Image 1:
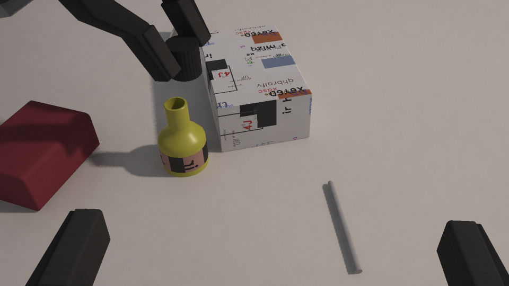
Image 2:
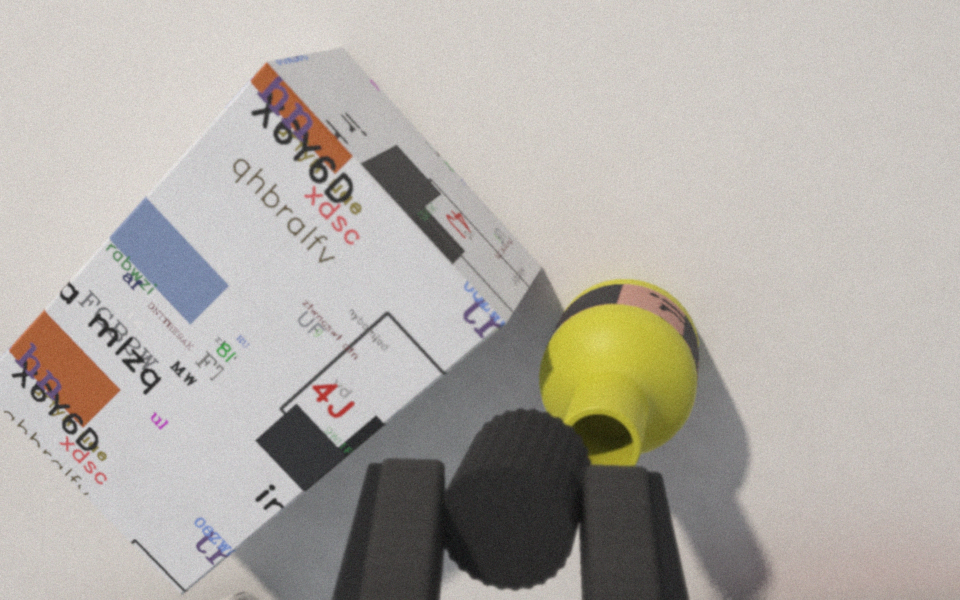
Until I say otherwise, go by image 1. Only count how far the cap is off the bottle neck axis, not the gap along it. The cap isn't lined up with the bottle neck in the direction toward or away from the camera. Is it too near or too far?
Too far
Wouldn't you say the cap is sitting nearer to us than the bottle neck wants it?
No
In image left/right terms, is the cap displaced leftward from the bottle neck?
No
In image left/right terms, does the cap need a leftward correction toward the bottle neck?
Yes
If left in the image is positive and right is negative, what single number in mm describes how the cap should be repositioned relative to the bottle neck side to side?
+9 mm
